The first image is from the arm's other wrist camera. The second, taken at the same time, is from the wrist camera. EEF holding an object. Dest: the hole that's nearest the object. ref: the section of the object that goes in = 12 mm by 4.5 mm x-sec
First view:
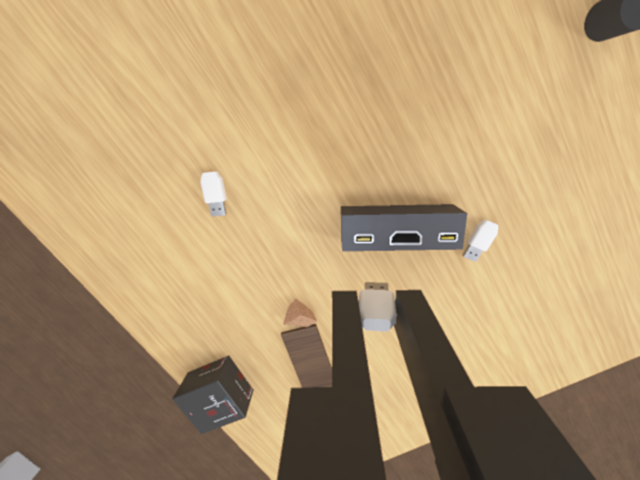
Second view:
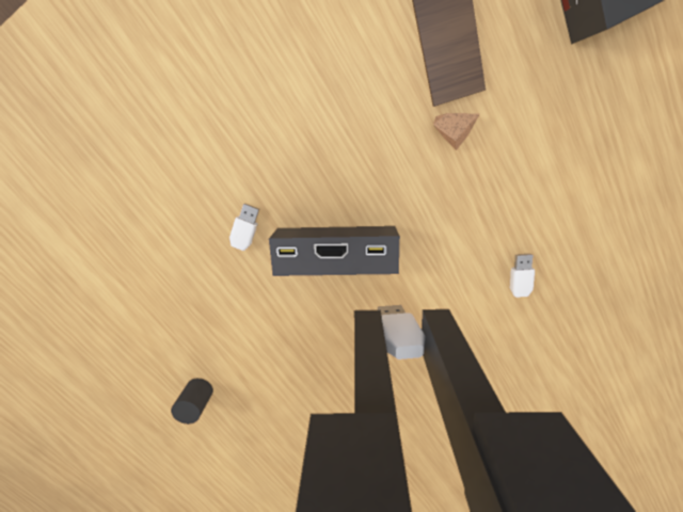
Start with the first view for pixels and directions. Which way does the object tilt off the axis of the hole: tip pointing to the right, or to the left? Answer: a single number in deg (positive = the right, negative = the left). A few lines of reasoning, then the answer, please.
Tip at (376, 285)
30 mm back along its center line: (376, 317)
If it were straight, that would be at (385, 318)
The difference has a component of 8.3 px to the left
At about 2.32 px/mm, that's 8.3 / 2.32 = 3.6 mm
Its tail end leans asin(3.6 / 30) = 7° that way, so its tip points to the right
Answer: +7

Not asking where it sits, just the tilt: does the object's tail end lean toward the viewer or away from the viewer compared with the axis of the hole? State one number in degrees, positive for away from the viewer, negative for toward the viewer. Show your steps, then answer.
If it were straight, the object would be seen about 29° from end-on
It's seen about 27° from end-on
Its tail end leans 29 - 27 = 2° toward the viewer, so its tip points away from the viewer
Answer: -2

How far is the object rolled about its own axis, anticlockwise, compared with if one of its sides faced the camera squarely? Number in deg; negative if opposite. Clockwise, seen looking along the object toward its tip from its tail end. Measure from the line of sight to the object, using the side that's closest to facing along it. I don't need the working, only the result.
-2

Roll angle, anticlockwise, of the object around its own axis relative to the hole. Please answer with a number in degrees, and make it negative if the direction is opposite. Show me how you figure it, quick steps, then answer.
Across its tip, its midline runs from (364, 285) to (388, 286)
Matched to the hole, that would run from (364, 285) to (388, 286)
So it's rolled about 0°
Answer: 0

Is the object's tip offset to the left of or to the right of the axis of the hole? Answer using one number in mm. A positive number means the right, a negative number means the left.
-0.7

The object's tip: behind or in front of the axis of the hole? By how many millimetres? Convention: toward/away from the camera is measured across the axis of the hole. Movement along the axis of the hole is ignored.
in front, 3.2 mm
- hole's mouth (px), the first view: (363, 238)
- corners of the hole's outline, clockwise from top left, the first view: (355, 235), (372, 235), (372, 241), (355, 242)
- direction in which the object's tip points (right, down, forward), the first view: [0.14, -0.33, 0.93]
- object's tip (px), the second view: (389, 309)
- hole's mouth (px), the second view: (375, 250)
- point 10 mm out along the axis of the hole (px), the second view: (376, 255)
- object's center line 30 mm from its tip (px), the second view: (405, 344)
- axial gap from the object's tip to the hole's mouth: 82.7 mm
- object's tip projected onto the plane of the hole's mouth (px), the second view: (378, 254)
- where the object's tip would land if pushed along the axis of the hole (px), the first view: (362, 235)

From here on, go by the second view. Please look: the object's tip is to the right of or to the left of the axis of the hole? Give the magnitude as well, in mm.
right, 1.0 mm

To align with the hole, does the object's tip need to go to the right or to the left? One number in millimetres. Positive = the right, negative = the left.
-1.0
